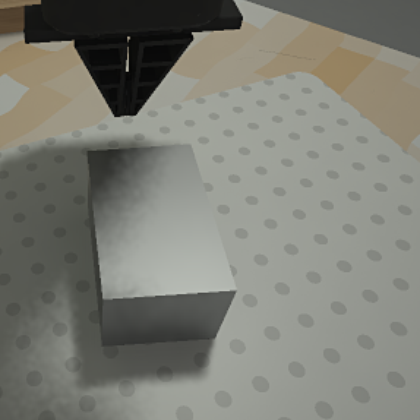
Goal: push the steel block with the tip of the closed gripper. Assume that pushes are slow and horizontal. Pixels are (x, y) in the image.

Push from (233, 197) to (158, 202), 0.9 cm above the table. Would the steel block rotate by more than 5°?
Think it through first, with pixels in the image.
In the image, it goes mostly left.
The center of mass is at (148, 240). Projected to the push's height, it's at (146, 254).
The push's line passes above the center of mass.
Pushing left, above the center of mass, turns it counterclockwise.
Answer: Yes.
